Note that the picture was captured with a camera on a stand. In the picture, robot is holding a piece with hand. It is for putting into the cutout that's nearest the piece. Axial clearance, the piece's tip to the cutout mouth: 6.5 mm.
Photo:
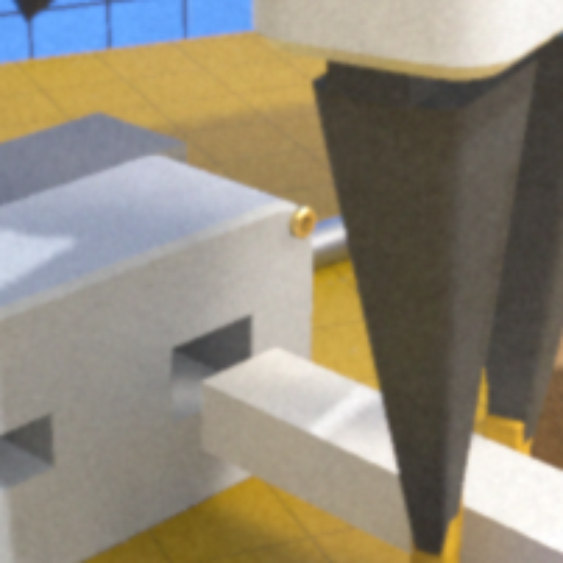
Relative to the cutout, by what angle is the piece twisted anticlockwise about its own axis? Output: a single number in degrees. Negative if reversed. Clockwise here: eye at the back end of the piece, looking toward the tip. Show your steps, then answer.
Across its tip, its midline runs from (235, 367) to (235, 424)
Matched to the cutout, that would run from (235, 367) to (235, 424)
So it's rolled about 0°
Answer: 0
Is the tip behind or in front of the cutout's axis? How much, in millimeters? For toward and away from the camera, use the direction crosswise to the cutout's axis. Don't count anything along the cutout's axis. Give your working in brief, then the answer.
Tip at (235, 396), cutout at (213, 368)
Gap along the axis ≈ 6.5 mm
Pushed straight in, it lands at (213, 385)
Its miss has a component of 7.7 px away from the viewer
Scale that way ≈ 3.18 px/mm
Offset = 7.7 / 3.18 = 2.4 mm
Answer: Behind, 2.4 mm
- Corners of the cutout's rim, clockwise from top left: (171, 348), (252, 313), (252, 387), (173, 424)
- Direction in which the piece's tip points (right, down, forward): [-0.69, -0.36, 0.63]
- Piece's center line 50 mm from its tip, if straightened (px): (426, 485)
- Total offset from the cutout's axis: 4.0 mm
